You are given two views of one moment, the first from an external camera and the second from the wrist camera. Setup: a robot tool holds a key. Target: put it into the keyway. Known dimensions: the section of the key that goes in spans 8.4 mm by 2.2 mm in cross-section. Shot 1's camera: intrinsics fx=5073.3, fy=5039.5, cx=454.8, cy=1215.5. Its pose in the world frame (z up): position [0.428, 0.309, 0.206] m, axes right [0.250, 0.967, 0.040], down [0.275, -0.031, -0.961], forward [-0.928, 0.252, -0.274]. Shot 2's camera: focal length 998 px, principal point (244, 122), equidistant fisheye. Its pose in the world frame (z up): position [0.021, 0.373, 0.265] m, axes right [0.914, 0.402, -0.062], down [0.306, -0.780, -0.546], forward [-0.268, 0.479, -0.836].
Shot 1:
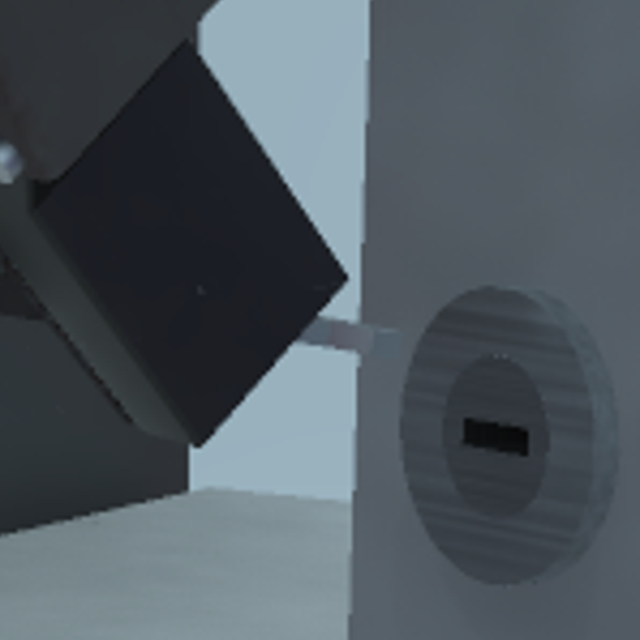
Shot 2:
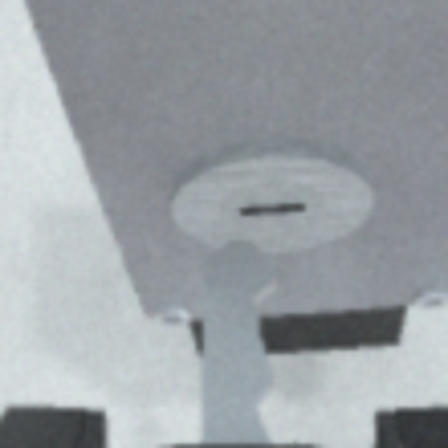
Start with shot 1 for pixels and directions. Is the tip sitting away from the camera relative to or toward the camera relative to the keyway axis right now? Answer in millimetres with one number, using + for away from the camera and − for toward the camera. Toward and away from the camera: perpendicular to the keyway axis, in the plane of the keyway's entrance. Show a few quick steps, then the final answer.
Shot 1: tip at (392, 343), keyway at (495, 436)
Shot 2: tip at (241, 245), keyway at (272, 209)
Let g be the gap along the axis, d the offset away from shot 1's camera, and s the offset downward in shot 1
s ≈ -8.7 mm
In shot 1 it looks 8.5 mm out along the axis: 0.76 g + 0.65 d + 0.01 s = 8.5
In shot 2 it looks -4.0 mm across the axis (right is positive): -0.99 d + 0.16 s = -4.0
Solving: g = 9.0 mm, d = 2.6 mm
Final answer: 2.6

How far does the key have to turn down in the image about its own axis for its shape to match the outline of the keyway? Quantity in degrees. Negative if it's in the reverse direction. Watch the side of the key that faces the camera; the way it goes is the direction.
-3

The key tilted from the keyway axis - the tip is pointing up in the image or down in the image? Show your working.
Tip at (392, 343)
10 mm back along its center line: (303, 329)
If it were straight, that would be at (303, 347)
The difference has a component of 18.1 px up in the image
At about 11.68 px/mm, that's 18.1 / 11.68 = 1.5 mm
Its rear end leans asin(1.5 / 10) = 9° that way, so its tip points down in the image
Final answer: down

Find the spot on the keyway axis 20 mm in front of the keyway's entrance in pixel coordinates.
(320, 448)

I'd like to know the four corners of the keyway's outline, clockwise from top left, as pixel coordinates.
(464, 417), (528, 428), (527, 457), (463, 444)

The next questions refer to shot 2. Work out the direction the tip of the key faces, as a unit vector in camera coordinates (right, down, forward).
[0.00, -0.74, 0.67]

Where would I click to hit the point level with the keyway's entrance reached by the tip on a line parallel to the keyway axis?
(238, 180)

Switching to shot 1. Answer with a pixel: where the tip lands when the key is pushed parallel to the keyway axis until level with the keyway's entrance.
(470, 339)

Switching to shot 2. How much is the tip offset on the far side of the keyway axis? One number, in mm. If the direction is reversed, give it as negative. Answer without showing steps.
-8.1
